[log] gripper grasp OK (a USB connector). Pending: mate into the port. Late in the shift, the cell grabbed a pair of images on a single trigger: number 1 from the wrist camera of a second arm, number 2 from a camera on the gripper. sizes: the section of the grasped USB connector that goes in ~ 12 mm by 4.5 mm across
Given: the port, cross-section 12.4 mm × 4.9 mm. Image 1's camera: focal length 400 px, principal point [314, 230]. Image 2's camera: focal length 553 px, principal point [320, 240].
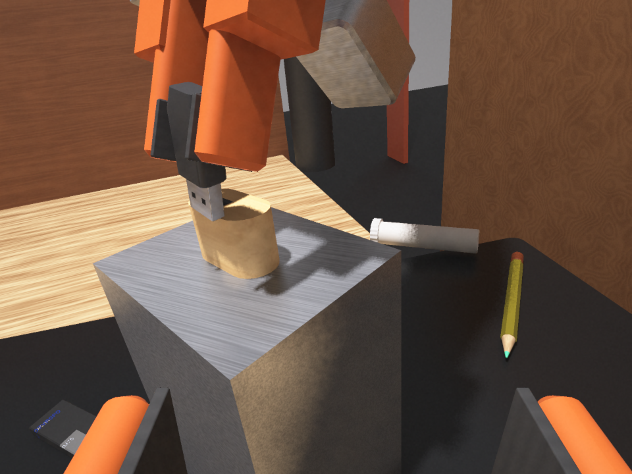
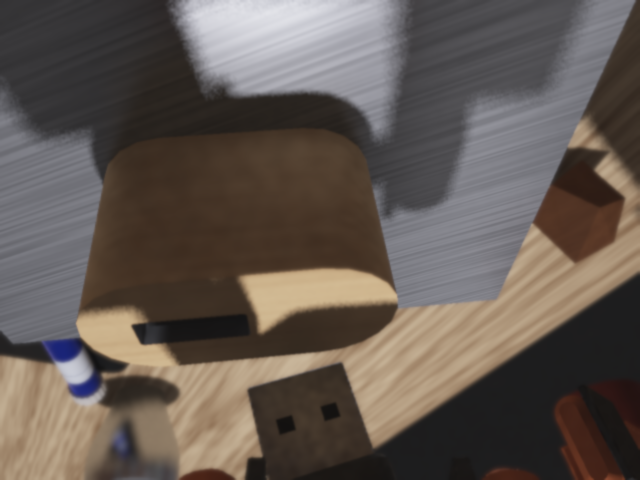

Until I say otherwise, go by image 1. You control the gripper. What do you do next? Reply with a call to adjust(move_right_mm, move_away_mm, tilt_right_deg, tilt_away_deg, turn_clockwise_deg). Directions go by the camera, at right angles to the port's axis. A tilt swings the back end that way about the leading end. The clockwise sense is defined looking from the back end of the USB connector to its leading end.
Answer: adjust(3.9, 14.4, -5, 10, 0)
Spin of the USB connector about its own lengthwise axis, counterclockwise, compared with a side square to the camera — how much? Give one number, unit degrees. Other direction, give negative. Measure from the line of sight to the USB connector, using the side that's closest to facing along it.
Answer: 30
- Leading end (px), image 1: [207, 211]
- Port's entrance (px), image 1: [217, 200]
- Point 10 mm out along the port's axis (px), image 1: [211, 172]
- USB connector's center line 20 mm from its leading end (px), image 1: [198, 151]
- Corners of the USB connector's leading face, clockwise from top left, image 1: [190, 206], [202, 201], [225, 216], [212, 222]
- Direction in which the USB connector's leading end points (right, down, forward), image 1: [-0.03, 0.82, 0.57]
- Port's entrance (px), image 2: [192, 330]
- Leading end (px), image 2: [295, 381]
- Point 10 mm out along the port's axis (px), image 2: [188, 418]
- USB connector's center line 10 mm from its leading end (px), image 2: [319, 461]
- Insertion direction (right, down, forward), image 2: [-0.10, -0.78, 0.62]
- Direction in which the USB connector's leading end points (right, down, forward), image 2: [-0.29, -0.75, 0.59]
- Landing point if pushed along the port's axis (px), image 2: [294, 362]
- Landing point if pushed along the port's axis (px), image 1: [209, 218]
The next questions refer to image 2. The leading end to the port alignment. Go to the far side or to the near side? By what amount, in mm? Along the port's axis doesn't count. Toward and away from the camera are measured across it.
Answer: 9 mm to the near side
